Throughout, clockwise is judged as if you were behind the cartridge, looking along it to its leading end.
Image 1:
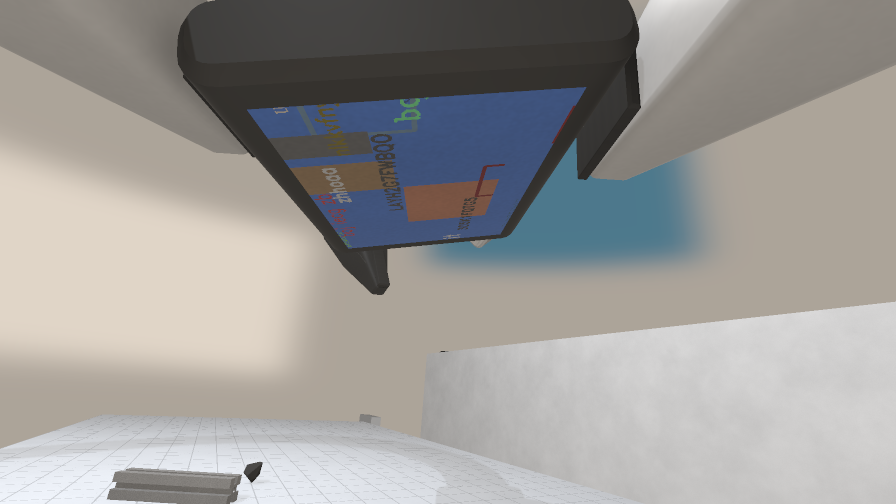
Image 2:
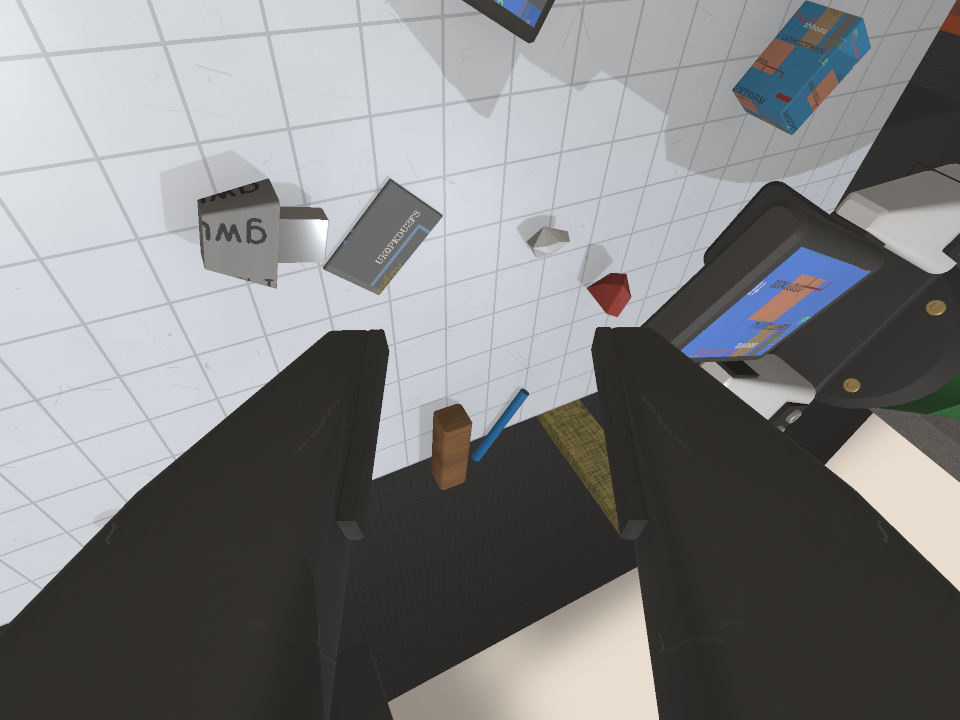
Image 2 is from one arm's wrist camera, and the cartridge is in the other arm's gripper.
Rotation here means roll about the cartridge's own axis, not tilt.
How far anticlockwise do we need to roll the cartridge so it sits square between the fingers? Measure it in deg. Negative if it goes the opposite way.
-10
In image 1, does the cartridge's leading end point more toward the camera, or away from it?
away
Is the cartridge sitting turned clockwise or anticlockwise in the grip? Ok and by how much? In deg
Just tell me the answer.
10 deg anticlockwise
